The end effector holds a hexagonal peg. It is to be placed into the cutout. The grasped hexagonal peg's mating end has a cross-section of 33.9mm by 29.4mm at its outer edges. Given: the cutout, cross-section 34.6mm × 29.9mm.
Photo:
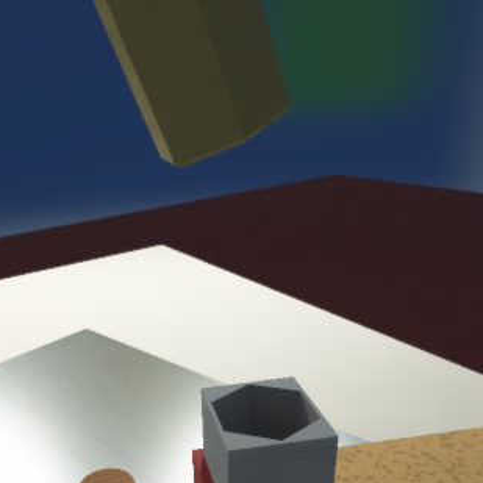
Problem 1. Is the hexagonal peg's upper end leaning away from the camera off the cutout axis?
no
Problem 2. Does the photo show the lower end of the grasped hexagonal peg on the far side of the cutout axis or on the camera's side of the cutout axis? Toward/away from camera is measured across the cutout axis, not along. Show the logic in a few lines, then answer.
Lower end at (223, 137), cutout at (263, 409)
Gap along the axis ≈ 80.4 mm
Pushed straight in, it lands at (226, 417)
Its miss has a component of 8.2 px towards the camera
Scale that way ≈ 1.71 px/mm
Offset = 8.2 / 1.71 = 4.8 mm
Answer: camera's side
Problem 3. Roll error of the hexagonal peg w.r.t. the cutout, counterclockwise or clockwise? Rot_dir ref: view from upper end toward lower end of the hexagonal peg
counterclockwise
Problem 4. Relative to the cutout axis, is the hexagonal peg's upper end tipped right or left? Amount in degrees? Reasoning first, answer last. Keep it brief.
Lower end at (223, 137)
20 mm back along its center line: (191, 51)
If it were straight, that would be at (222, 41)
The difference has a component of 30.2 px left
At about 4.47 px/mm, that's 30.2 / 4.47 = 6.8 mm
Its upper end leans asin(6.8 / 20) = 20° that way, so its lower end points right
Answer: 20° left
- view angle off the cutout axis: 58°
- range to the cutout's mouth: 17.9 cm
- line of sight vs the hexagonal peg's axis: 79°
